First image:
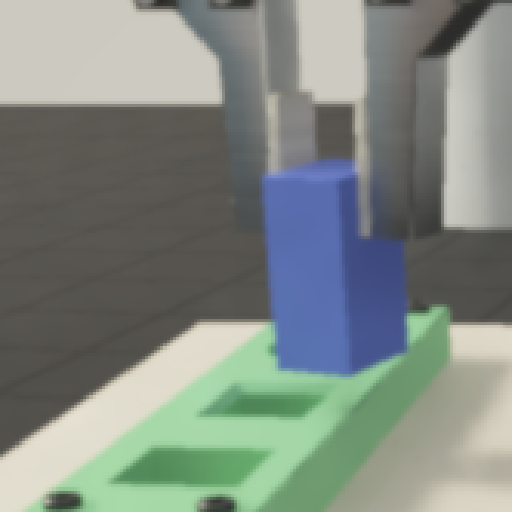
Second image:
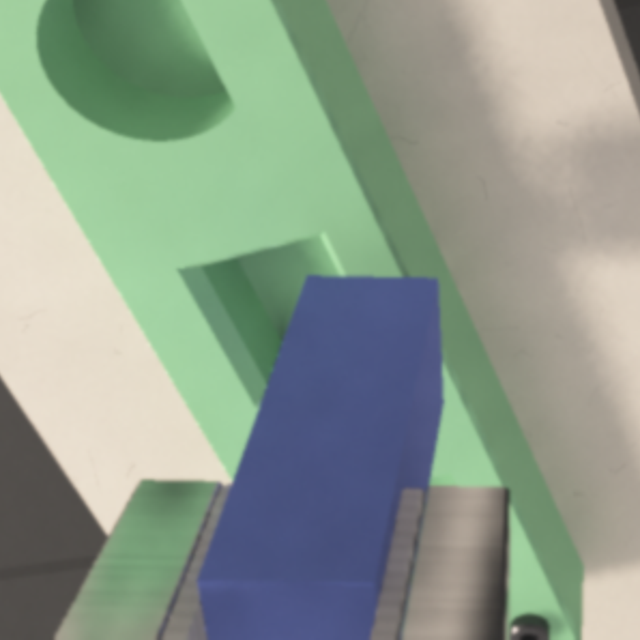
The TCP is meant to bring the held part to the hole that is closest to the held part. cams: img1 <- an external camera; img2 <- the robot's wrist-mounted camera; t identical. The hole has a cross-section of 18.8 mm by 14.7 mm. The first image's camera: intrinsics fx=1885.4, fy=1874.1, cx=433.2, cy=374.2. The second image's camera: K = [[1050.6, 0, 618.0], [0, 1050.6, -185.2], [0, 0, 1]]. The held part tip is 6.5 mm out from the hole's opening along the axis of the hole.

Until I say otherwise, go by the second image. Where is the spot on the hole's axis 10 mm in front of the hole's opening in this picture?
[261, 397]
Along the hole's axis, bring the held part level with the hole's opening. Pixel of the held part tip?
[389, 293]
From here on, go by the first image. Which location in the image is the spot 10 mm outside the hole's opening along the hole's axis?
[265, 339]
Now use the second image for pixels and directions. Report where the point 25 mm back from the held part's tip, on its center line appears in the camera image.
[315, 579]
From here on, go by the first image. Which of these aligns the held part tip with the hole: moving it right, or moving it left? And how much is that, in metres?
left, 0.0124 m
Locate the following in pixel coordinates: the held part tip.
[343, 360]
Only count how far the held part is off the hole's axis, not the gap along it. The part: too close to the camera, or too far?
Too close
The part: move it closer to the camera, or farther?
Farther
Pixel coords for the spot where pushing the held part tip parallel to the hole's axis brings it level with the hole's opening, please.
[345, 399]
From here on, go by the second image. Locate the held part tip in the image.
[377, 340]
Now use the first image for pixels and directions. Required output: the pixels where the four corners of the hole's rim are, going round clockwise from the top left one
[207, 413], [242, 384], [327, 385], [296, 415]
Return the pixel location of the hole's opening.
[268, 399]
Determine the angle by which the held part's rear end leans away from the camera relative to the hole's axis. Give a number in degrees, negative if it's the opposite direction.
-1
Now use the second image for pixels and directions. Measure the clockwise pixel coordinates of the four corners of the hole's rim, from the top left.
[195, 276], [316, 245], [377, 367], [262, 395]
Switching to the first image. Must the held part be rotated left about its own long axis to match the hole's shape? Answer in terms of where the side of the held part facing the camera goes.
no
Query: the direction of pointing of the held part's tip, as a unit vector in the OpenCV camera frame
[0.05, 0.97, 0.25]
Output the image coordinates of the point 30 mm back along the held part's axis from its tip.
[332, 175]
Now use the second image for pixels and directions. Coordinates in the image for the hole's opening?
[288, 322]
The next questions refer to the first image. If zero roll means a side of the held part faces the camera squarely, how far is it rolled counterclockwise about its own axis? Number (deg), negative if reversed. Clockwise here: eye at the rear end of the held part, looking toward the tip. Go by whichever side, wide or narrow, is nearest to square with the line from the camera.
-33
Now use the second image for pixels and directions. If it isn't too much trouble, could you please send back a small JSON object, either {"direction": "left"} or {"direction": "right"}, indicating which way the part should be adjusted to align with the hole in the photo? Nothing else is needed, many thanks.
{"direction": "left"}
